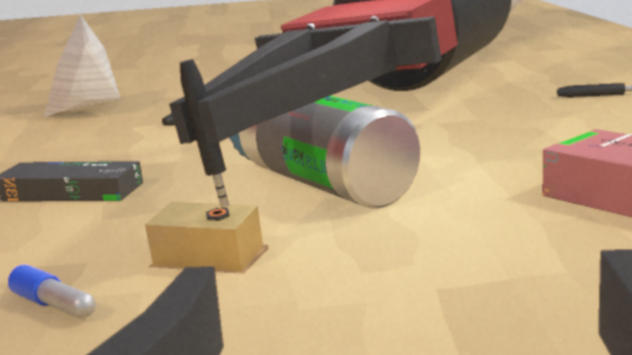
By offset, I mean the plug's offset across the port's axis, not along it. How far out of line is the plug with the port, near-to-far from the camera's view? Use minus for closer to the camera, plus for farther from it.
-3.0 mm
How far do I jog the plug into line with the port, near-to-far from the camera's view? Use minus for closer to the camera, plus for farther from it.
+3.0 mm
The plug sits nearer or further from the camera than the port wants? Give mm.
Nearer, 3.0 mm.
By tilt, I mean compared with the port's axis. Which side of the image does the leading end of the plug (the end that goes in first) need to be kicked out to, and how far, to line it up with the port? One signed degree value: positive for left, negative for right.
6°
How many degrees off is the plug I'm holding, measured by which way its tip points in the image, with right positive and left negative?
6°
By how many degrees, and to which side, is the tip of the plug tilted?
6° to the right
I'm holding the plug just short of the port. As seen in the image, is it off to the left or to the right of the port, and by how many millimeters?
To the right, 3.1 mm
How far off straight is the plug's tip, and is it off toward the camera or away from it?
5°, toward the camera
